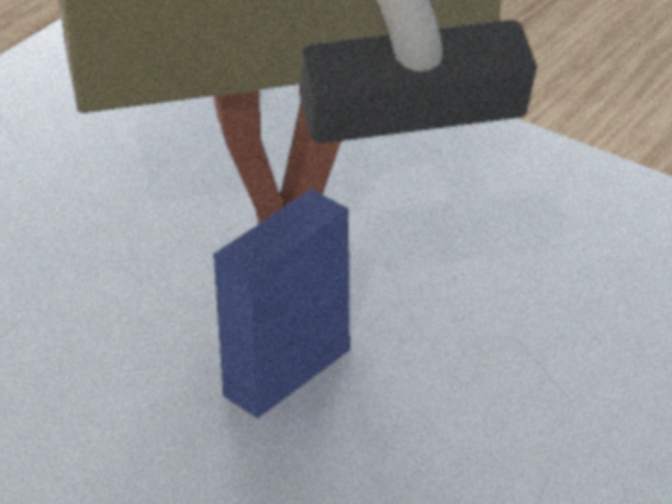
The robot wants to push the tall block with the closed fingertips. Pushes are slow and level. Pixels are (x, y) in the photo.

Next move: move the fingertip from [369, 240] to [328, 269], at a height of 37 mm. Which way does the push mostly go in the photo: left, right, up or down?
left

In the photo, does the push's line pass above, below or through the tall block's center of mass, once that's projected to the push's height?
Through it

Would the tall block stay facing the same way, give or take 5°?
Yes.
